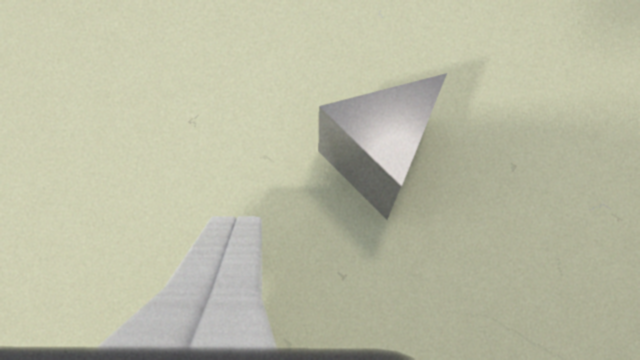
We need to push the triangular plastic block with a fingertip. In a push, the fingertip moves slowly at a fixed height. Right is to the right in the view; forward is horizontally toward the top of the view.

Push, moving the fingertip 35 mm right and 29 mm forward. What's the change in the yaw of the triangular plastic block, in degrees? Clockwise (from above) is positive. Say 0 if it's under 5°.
19

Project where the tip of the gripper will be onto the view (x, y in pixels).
[362, 128]

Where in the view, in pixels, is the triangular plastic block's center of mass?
[383, 142]

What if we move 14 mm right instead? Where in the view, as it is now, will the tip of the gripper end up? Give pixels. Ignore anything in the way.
[290, 222]
